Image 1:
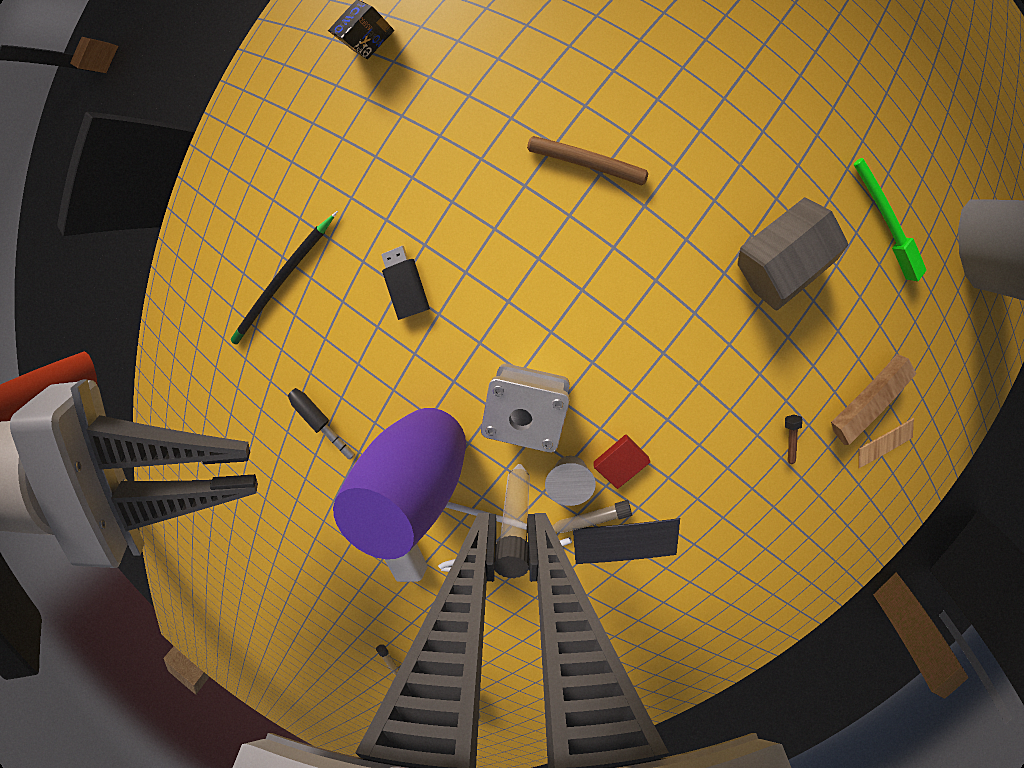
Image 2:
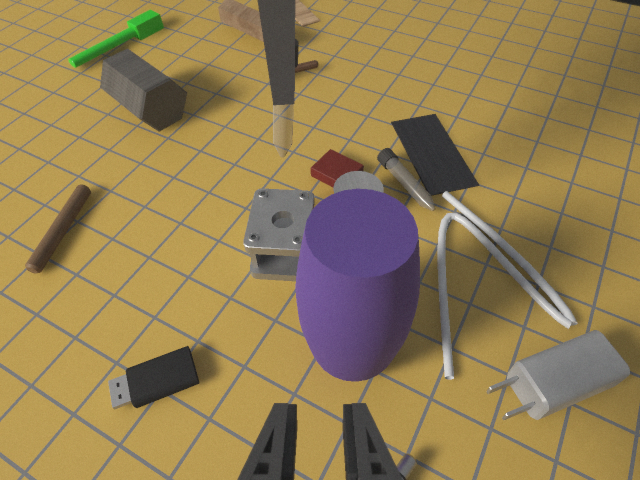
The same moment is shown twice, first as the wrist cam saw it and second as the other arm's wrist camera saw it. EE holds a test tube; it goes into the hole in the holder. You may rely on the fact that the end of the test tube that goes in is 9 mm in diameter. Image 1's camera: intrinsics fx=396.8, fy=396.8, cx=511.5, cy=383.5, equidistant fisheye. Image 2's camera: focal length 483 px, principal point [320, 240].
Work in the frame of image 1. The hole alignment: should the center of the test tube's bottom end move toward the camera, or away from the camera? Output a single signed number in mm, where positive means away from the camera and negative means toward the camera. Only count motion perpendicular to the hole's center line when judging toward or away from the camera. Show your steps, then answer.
Image 1: tip at [519, 466], hole at [520, 419]
Image 2: tip at [282, 156], hole at [282, 219]
Let g be the gap along the axis, d the offset away from image 1's camera, and s the offset to the right in image 1
s ≈ 5.2 mm
In image 1 it looks 19.0 mm out along the axis: 0.41 g + 0.91 d - 0.03 s = 19.0
In image 2 it looks 29.7 mm out along the axis: 0.64 g - 0.21 d + 0.74 s = 29.7
Solving: g = 41.2 mm, d = 2.5 mm
So: -2.5

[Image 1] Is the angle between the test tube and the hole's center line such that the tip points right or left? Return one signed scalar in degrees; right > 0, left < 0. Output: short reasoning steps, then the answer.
Tip at [519, 466]
50 mm back along its center line: [512, 554]
If it were straight, that would be at [500, 542]
The difference has a component of 14.9 px right
At about 3.13 px/mm, that's 14.9 / 3.13 = 4.8 mm
Its back end leans asin(4.8 / 50) = 6° that way, so its tip points left
So: -6

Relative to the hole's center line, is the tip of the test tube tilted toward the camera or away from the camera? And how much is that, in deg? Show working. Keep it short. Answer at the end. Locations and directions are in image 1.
If it were straight, the test tube would be seen about 31° from end-on
It's seen about 36° from end-on
Its back end leans 36 - 31 = 5° away from the camera, so its tip points toward the camera
So: toward, 5°

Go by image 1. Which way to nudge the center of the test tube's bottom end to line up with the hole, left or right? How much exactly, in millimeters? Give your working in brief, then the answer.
Tip at [519, 466], hole at [520, 419]
Gap along the axis ≈ 41.2 mm
Pushed straight in, it lands at [529, 426]
Its miss has a component of 10.0 px right
Scale that way ≈ 1.94 px/mm
Offset = 10.0 / 1.94 = 5.2 mm
So: left, 5.2 mm
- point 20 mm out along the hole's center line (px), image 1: [515, 436]
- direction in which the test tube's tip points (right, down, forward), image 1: [0.06, -0.40, 0.91]
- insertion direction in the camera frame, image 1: [0.14, -0.31, 0.94]
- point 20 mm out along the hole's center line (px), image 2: [279, 194]
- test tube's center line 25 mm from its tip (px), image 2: [283, 110]
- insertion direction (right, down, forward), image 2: [0.02, 0.60, 0.80]
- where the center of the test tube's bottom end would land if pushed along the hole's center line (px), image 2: [288, 212]
